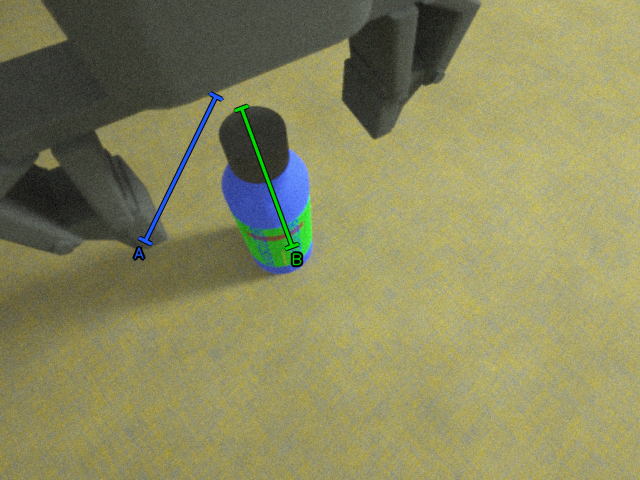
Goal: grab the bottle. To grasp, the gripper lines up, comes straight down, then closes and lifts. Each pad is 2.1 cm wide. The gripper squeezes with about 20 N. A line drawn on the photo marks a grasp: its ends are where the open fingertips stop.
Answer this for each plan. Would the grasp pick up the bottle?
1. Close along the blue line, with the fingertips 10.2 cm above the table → No.
